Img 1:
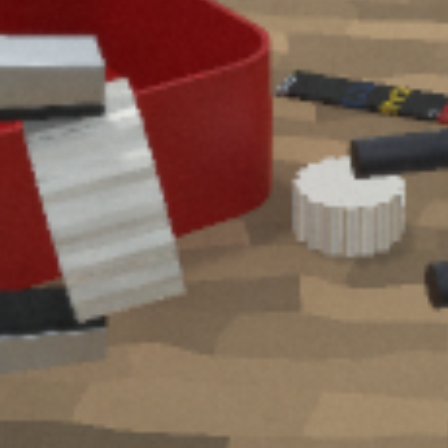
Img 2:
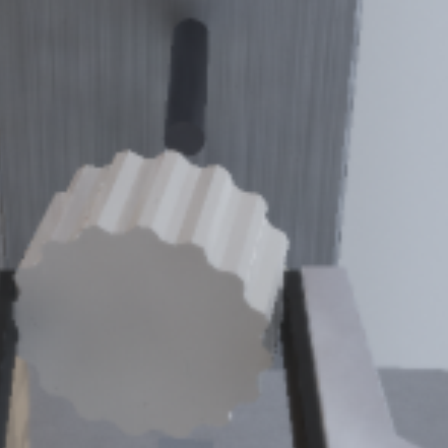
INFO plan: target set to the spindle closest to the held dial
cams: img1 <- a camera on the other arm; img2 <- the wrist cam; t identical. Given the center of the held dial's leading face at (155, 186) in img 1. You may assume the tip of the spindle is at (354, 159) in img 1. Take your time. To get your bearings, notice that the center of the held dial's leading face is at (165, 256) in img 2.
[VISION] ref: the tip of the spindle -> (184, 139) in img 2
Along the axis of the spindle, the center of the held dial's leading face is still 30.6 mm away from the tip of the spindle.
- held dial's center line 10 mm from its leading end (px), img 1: (90, 203)
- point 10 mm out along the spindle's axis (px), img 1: (291, 166)
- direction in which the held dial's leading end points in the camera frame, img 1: [0.96, -0.26, 0.10]
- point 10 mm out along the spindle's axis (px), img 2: (182, 177)
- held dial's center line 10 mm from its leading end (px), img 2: (149, 304)
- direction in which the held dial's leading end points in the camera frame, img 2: [0.22, -0.54, 0.81]
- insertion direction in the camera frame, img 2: [0.05, -0.55, 0.83]
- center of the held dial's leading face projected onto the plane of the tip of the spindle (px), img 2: (174, 131)
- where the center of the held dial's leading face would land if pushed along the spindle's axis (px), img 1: (352, 163)

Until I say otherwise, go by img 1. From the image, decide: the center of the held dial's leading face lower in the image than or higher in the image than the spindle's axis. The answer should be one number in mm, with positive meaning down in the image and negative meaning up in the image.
+0.6

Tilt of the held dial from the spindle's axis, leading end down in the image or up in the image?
up

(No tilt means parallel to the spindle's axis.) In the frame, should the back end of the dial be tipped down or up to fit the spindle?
up

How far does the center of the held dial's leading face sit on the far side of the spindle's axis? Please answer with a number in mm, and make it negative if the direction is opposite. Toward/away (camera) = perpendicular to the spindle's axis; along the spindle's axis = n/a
+2.0

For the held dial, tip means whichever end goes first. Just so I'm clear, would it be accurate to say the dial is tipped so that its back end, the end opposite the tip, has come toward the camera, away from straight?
No

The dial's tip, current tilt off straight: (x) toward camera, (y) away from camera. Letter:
x
